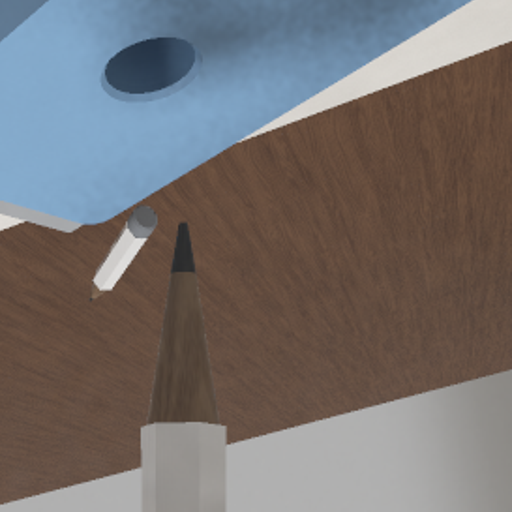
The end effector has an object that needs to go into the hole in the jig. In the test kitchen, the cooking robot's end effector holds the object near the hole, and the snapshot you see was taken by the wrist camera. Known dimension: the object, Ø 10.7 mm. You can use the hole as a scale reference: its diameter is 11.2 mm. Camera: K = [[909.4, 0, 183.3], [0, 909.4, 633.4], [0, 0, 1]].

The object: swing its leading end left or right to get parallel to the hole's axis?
left
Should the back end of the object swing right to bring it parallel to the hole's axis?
yes
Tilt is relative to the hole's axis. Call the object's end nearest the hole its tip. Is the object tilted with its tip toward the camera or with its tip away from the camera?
It's tilted 5° with its tip toward the camera.
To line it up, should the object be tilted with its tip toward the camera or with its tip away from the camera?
Tilt it 5° with its tip away from the camera.
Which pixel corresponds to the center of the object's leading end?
[183, 223]
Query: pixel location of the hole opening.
[151, 71]
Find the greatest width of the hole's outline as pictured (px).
92
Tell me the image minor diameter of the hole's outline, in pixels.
53
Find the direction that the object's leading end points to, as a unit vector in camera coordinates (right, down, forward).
[0.00, -0.99, -0.12]
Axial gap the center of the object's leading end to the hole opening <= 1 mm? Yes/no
no
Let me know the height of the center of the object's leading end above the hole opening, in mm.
19.0
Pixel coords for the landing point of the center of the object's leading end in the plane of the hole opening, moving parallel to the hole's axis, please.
[151, 67]
